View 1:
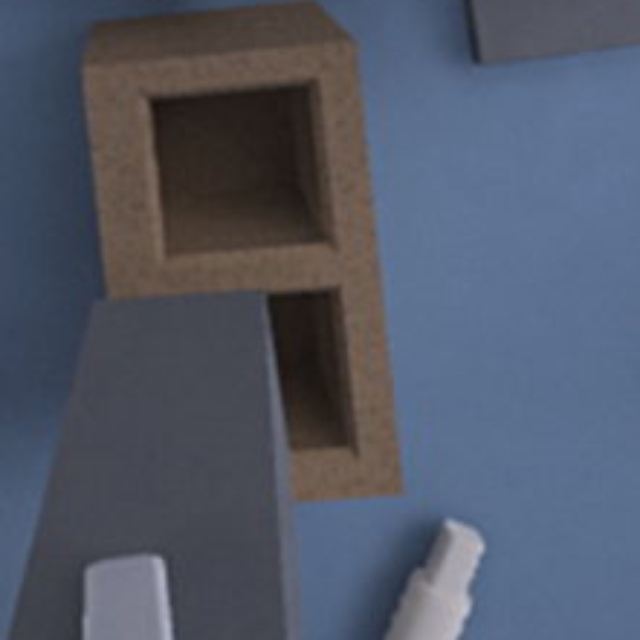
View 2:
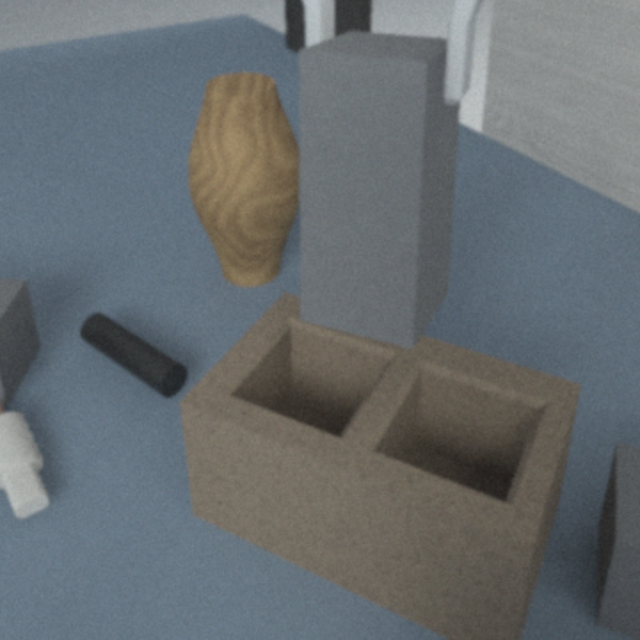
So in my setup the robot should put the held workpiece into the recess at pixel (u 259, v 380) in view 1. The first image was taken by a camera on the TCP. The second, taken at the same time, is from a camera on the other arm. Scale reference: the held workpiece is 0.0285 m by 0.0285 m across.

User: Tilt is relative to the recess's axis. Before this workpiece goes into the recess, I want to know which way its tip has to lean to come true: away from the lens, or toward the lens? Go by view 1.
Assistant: Away from the lens
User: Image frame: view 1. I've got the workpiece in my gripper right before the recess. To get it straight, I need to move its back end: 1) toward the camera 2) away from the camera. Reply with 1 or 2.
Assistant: 1
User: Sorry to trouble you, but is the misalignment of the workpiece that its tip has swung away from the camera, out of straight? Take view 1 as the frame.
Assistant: No
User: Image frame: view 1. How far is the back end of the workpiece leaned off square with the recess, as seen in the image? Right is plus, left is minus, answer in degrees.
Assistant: -6.4°
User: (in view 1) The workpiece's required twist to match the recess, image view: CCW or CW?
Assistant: CW
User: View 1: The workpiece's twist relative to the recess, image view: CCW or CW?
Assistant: CCW
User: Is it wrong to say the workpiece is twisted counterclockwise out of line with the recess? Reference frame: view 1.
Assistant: No
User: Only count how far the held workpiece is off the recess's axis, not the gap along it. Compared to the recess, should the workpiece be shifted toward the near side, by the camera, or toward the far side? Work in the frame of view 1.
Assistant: Toward the far side, 12 mm.
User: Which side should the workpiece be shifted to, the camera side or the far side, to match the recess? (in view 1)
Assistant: The far side, 12 mm.
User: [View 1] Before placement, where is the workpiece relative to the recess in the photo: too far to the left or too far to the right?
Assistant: It's too far to the left.
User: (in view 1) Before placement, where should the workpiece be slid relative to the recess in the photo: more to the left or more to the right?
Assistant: It should be slid more to the right.
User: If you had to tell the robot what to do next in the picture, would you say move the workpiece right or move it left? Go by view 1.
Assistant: I'd say move it right.
